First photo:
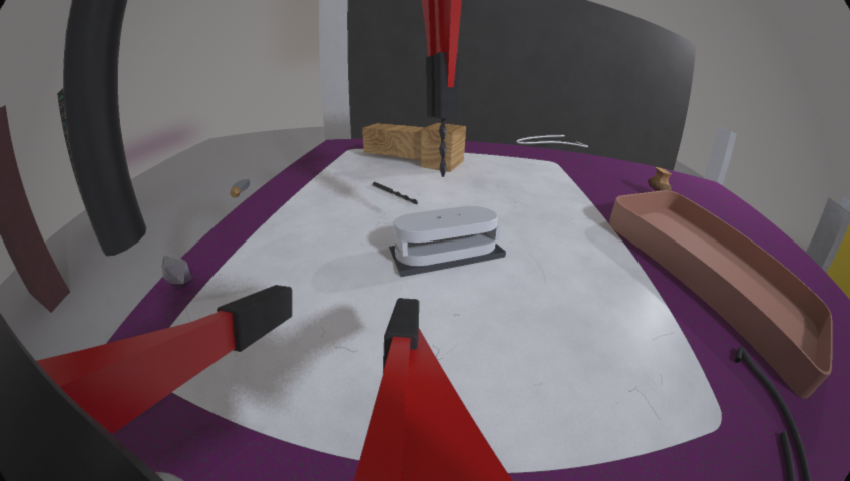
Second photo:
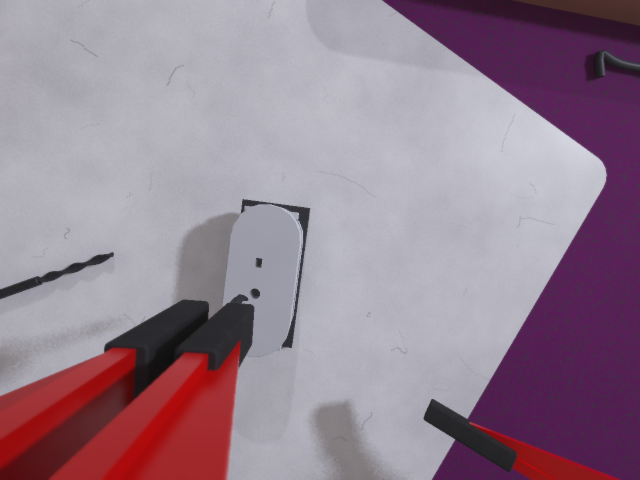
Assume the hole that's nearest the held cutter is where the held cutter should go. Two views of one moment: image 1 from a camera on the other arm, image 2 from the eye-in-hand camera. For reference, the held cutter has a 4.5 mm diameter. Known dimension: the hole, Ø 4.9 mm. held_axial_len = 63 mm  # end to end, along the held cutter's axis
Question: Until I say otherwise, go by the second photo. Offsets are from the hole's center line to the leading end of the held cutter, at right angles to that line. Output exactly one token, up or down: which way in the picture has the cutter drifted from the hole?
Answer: up
